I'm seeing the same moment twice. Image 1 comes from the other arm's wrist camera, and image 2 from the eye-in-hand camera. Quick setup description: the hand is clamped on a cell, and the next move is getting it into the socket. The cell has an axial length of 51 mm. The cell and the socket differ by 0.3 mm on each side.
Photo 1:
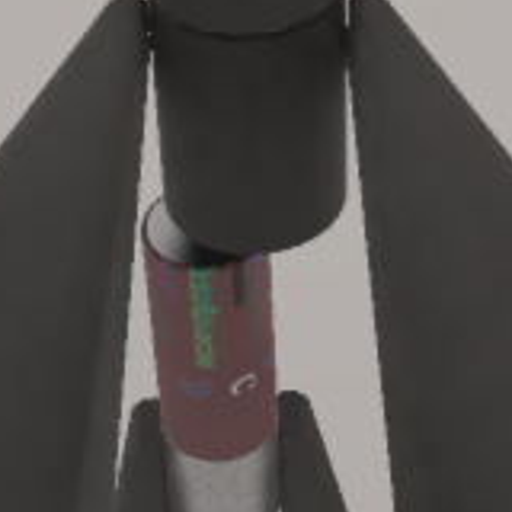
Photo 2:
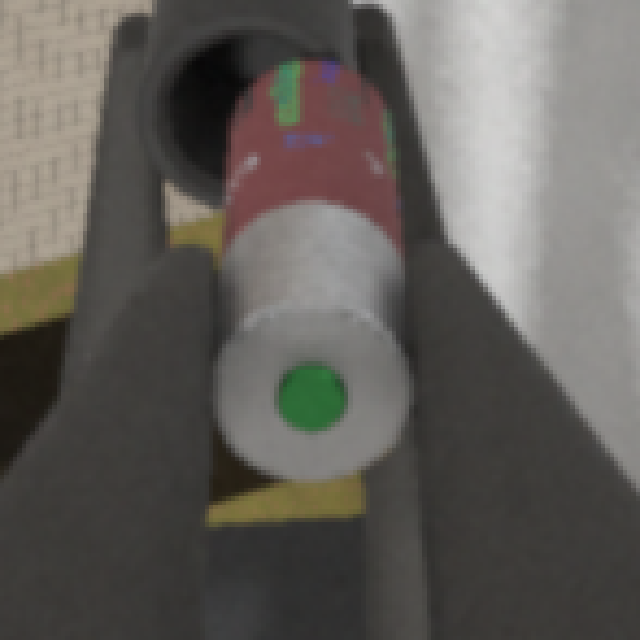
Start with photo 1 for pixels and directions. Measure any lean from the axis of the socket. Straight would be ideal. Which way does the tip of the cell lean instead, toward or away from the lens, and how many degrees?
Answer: Toward the lens, 3°

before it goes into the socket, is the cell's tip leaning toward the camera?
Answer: yes

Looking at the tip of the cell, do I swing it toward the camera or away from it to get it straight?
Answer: Away

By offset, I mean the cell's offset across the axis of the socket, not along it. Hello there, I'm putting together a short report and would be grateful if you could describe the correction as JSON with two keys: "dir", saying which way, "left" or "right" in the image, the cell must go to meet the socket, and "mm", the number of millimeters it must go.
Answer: {"dir": "right", "mm": 5.8}

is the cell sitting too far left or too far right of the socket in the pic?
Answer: too far left
